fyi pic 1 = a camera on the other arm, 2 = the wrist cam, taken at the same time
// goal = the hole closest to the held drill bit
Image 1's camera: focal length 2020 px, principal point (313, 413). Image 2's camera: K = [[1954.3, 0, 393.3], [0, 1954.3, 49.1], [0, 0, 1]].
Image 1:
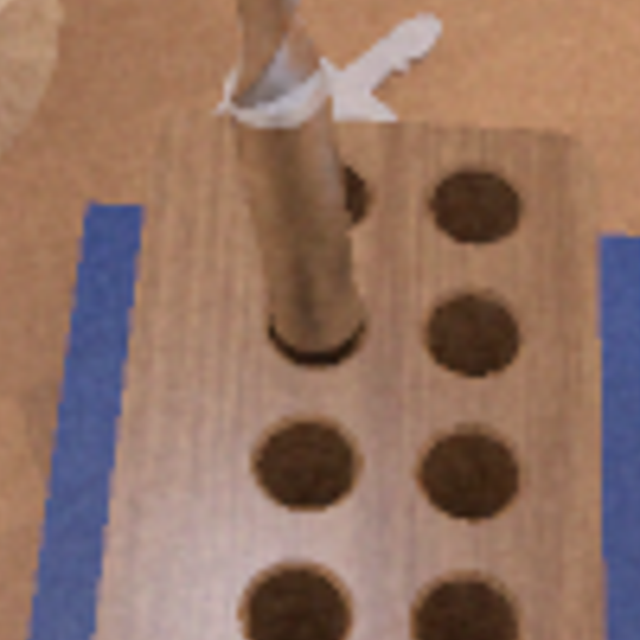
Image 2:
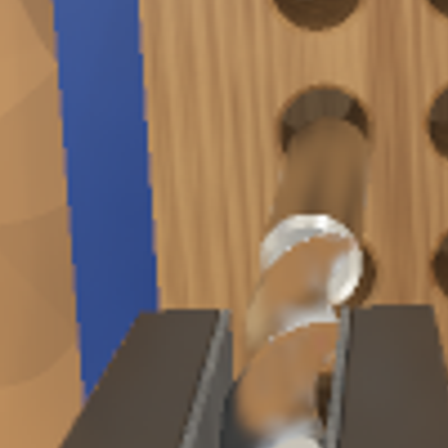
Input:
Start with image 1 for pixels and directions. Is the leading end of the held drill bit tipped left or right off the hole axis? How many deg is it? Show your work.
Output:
Leading end at (317, 318)
50 mm back along its center line: (267, 36)
If it were straight, that would be at (330, 40)
The difference has a component of 62.8 px left
At about 10.58 px/mm, that's 62.8 / 10.58 = 5.9 mm
Its rear end leans asin(5.9 / 50) = 7° that way, so its leading end points right
Answer: Right, 7°
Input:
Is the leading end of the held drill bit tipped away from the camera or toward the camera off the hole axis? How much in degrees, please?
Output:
0°
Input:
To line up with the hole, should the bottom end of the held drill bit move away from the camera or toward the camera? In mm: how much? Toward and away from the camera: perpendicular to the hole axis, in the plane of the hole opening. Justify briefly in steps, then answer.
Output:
Image 1: leading end at (317, 318), hole at (316, 322)
Image 2: leading end at (328, 155), hole at (324, 134)
Let g be the gap along the axis, d the offset away from image 1's camera, and s the offset to the right in image 1
s ≈ 0.1 mm
In image 1 it looks 0.5 mm out along the axis: 0.52 g + 0.85 d = 0.5
In image 2 it looks 2.7 mm out along the axis: 0.25 g - 0.94 d + 0.21 s = 2.7
Solving: g = 3.9 mm, d = -1.8 mm
Answer: Away, 1.8 mm
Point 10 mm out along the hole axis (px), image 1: (318, 276)
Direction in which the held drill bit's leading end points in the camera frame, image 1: [0.09, 0.49, 0.87]
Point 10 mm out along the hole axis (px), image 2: (331, 154)
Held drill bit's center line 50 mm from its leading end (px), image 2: (306, 286)
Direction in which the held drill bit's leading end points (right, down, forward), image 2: [0.01, -0.20, 0.98]
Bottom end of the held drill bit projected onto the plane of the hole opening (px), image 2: (326, 147)
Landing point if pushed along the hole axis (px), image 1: (316, 335)
